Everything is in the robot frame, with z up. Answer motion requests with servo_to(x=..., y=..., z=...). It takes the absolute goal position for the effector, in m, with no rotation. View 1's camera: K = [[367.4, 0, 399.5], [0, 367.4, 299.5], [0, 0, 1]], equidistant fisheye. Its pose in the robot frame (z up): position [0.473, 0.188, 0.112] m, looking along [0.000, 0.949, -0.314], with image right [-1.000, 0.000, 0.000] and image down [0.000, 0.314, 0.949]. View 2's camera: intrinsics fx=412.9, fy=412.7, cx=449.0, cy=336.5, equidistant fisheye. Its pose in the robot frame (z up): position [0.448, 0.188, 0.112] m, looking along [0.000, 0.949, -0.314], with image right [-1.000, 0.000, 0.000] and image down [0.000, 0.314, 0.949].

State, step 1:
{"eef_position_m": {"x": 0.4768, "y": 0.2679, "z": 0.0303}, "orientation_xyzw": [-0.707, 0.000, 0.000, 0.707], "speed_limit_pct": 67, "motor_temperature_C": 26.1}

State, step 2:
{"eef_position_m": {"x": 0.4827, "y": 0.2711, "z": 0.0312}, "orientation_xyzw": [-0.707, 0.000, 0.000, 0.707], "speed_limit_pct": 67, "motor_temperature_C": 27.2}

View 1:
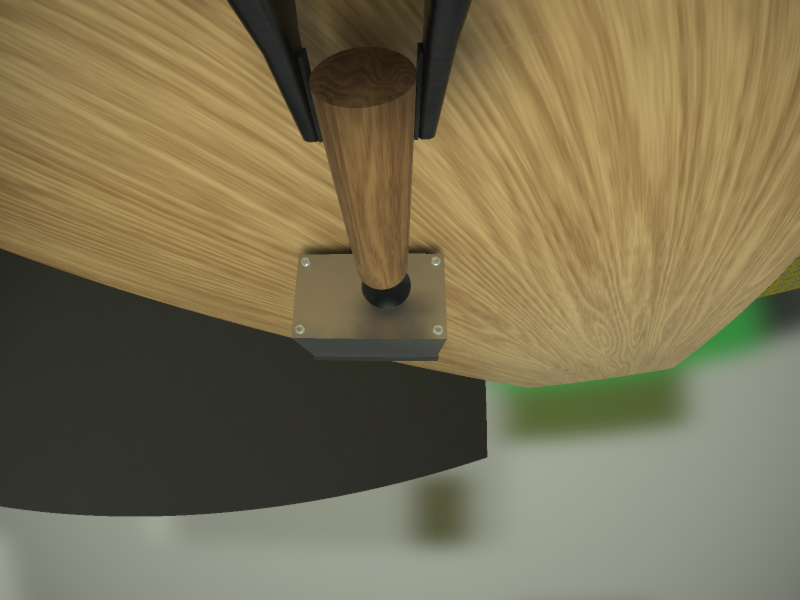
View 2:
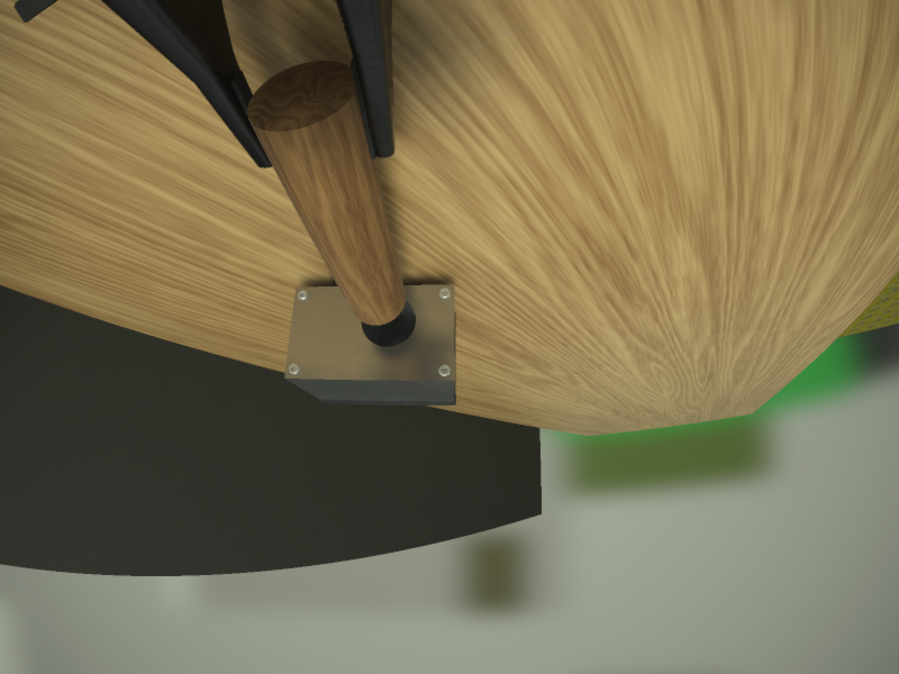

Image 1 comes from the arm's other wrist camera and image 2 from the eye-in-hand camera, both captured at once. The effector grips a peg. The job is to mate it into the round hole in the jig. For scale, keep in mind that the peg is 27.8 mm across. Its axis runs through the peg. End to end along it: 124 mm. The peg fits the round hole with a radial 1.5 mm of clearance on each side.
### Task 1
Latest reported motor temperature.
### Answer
27.2 C
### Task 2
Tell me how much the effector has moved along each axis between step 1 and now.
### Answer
{"x": 0.0059, "y": 0.0032, "z": 0.0009}
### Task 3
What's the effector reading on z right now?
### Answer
0.0312 m
